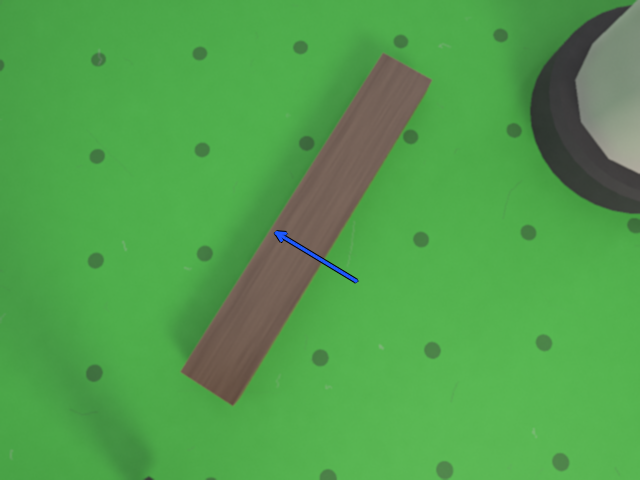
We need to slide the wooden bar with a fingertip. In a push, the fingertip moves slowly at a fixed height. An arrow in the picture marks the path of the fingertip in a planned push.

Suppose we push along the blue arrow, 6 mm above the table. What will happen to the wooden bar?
It slides, and turns clockwise by about 20° (seen from above).
